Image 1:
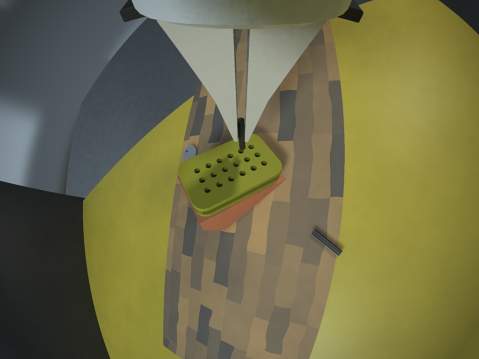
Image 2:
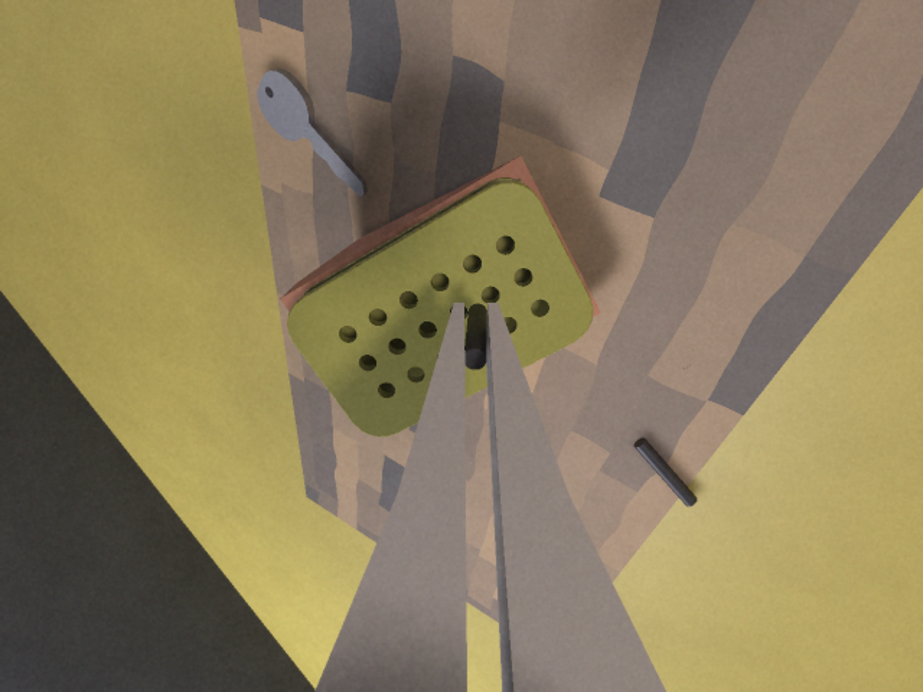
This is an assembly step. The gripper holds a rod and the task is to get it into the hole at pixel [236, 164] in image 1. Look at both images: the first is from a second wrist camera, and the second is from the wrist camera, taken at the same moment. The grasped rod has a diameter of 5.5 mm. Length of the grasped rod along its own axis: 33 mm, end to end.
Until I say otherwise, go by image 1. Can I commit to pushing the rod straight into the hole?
No. Tilt the rod's rear end 2.6° right, pivoting on its leading end. Move the rod 6 mm left and 6 mm to the near side. Then guide it straight in.
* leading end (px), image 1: [242, 147]
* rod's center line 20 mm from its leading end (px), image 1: [241, 131]
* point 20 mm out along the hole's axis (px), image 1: [235, 150]
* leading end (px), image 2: [477, 312]
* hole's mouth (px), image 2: [458, 312]
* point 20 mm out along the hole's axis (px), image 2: [458, 334]
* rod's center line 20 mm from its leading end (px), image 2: [476, 338]
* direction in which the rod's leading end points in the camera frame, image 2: [0.05, -0.39, 0.92]
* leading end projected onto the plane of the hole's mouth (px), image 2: [476, 295]
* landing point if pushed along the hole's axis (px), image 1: [242, 159]
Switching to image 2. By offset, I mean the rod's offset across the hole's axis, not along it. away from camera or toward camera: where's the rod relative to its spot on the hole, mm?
toward camera, 6 mm
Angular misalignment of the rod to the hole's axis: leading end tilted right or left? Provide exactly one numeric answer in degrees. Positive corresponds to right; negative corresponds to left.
2.6
